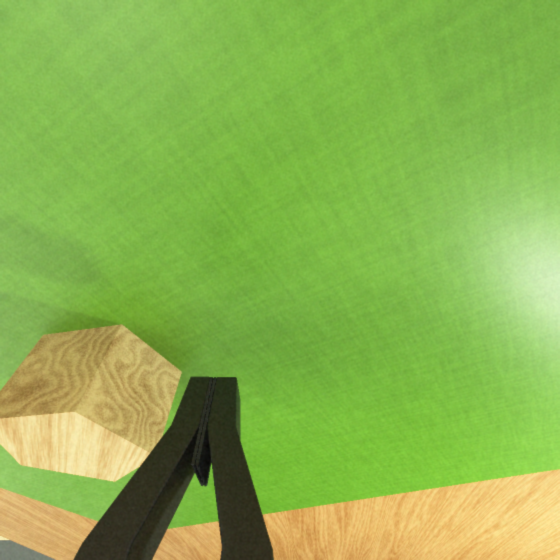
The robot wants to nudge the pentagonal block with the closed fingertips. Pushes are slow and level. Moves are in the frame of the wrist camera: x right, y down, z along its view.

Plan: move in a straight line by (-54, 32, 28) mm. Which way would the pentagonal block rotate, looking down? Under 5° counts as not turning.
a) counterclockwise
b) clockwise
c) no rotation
b
